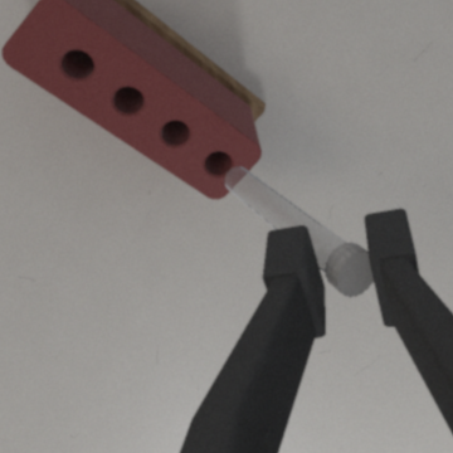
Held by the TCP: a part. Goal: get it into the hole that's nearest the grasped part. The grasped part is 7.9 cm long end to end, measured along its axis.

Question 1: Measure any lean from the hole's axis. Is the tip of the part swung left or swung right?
It's swung left.

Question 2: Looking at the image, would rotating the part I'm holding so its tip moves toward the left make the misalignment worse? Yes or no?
Yes

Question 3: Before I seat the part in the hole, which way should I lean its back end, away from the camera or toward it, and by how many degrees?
Away from the camera, by 7.0 degrees.

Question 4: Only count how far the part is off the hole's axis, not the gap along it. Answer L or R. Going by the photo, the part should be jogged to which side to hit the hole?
L

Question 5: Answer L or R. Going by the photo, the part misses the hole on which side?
R

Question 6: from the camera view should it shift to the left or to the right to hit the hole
to the left
